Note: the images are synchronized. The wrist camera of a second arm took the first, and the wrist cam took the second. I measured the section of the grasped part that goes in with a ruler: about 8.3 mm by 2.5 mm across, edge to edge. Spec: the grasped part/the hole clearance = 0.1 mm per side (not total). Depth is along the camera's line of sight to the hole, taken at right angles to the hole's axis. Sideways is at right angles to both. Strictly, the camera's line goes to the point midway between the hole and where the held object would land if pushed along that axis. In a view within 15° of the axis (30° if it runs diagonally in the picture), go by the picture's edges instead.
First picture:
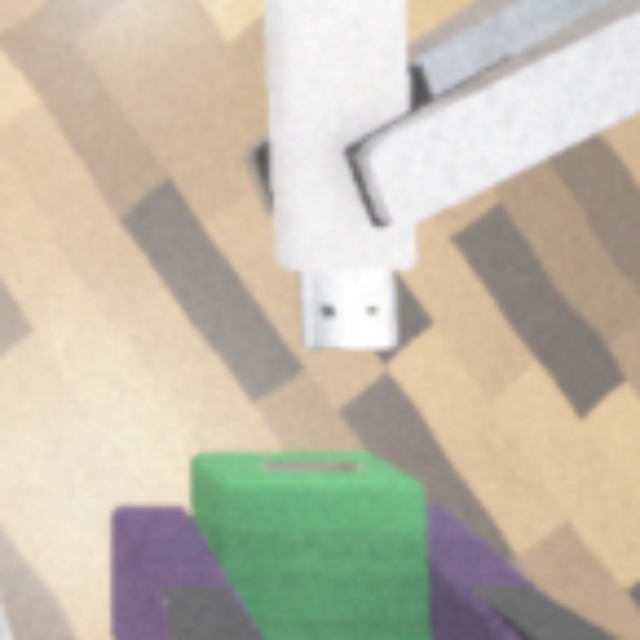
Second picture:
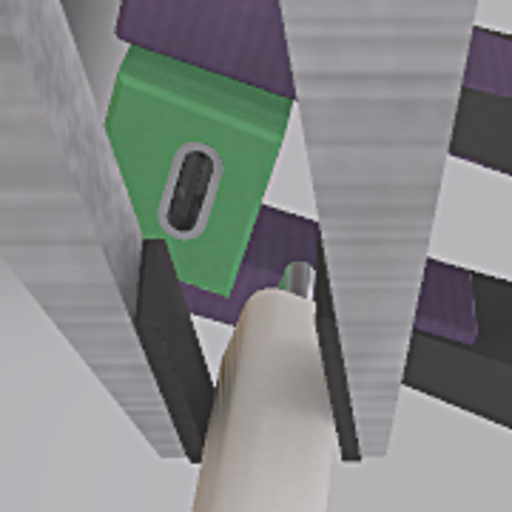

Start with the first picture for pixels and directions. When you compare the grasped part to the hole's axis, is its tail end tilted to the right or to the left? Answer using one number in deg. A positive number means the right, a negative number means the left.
-1

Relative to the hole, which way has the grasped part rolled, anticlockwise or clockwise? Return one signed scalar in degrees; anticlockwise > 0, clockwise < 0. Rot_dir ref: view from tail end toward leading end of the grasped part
-3

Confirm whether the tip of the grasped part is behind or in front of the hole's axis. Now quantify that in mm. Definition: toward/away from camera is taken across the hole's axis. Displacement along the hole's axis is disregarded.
10.0 mm in front

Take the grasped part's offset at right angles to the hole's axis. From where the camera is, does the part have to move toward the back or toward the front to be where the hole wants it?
back

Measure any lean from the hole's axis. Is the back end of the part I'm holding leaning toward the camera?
Yes.

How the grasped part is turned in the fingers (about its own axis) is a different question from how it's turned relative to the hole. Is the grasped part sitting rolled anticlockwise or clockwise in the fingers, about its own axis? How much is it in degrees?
26° clockwise
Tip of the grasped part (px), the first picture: [348, 347]
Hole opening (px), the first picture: [312, 467]
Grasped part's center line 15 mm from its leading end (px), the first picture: [340, 174]
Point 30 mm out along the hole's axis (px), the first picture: [303, 145]
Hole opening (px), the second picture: [190, 191]
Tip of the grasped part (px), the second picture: [288, 297]
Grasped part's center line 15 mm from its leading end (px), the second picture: [272, 404]
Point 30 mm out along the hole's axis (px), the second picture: [126, 381]
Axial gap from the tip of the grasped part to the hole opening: 12.0 mm
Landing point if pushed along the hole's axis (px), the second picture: [303, 228]
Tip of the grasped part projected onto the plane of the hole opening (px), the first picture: [352, 489]
